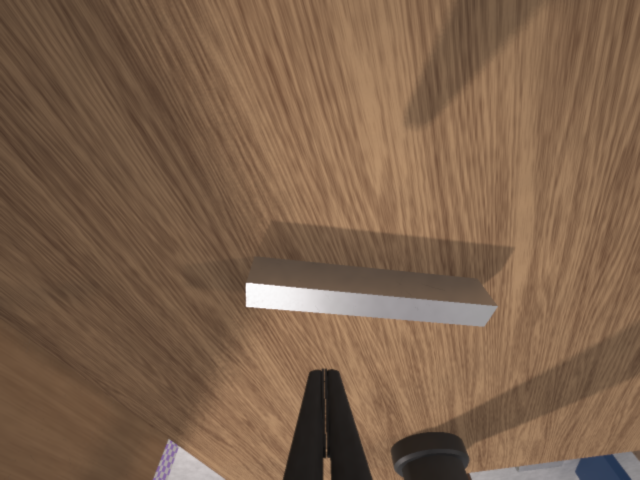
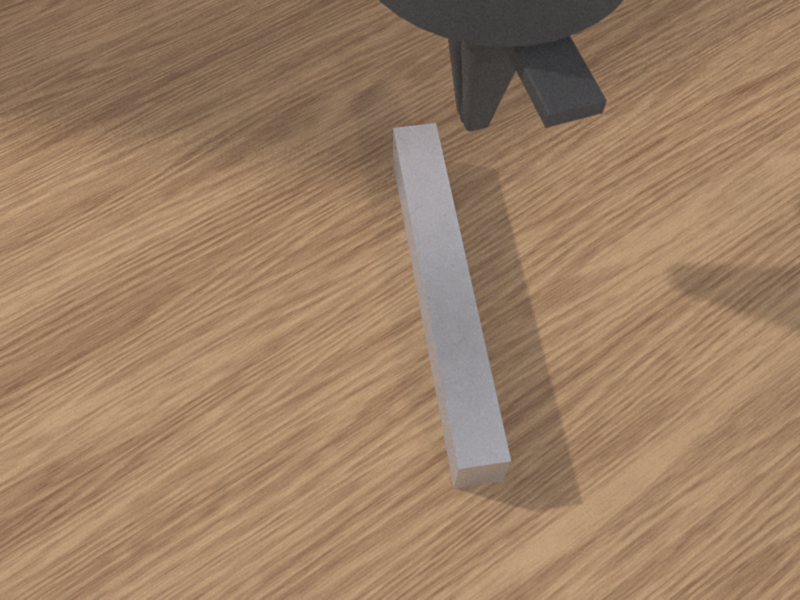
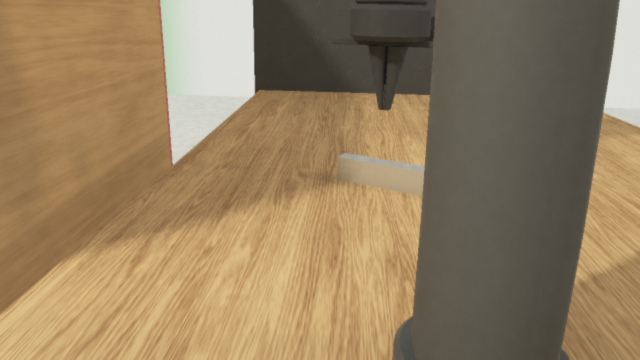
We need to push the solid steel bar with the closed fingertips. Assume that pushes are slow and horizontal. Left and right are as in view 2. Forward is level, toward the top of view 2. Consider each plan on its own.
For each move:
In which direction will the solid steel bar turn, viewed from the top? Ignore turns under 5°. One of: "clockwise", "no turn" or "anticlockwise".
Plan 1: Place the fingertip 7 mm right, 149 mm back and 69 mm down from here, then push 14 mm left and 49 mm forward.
no turn
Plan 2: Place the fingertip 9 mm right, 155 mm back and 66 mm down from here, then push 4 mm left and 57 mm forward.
no turn
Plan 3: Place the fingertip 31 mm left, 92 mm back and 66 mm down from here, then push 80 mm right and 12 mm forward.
anticlockwise
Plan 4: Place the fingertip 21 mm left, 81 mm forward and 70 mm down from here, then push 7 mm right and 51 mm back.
no turn
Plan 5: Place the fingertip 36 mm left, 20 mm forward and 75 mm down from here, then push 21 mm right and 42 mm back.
clockwise
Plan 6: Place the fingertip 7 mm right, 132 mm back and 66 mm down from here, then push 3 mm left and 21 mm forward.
no turn
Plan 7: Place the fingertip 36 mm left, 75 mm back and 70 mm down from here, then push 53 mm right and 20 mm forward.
anticlockwise
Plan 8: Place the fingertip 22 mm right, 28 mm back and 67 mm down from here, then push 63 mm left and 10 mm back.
anticlockwise
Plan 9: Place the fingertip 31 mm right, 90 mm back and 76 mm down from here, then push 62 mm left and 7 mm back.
clockwise
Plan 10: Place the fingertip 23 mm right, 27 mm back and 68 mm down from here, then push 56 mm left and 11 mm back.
anticlockwise
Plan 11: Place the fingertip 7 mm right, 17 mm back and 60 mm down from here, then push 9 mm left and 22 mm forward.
no turn
